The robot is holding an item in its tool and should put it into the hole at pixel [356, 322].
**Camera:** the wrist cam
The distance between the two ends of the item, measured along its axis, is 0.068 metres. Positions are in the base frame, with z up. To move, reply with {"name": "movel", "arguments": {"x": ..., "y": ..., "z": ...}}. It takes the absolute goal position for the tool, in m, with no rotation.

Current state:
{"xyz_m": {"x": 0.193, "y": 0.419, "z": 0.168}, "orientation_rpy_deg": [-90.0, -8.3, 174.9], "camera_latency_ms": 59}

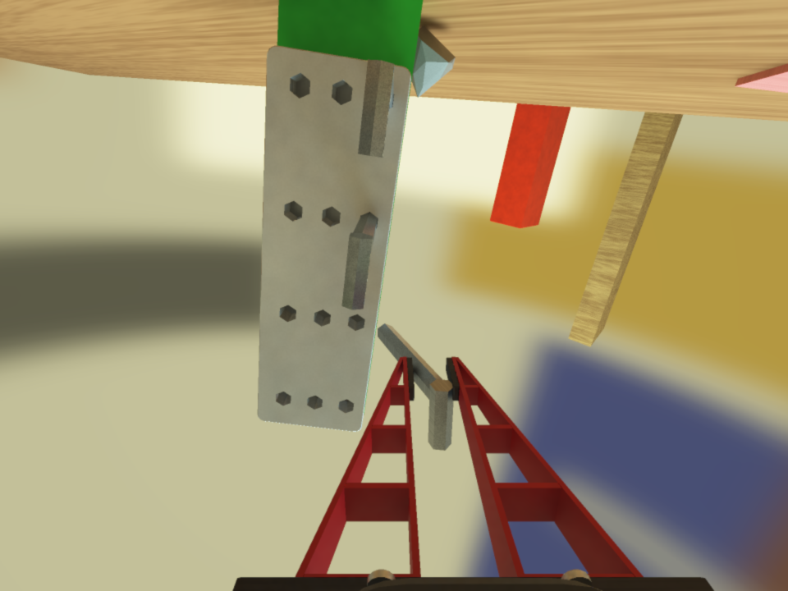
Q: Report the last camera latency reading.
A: 59 ms
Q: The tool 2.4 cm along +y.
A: {"name": "movel", "arguments": {"x": 0.193, "y": 0.443, "z": 0.168}}
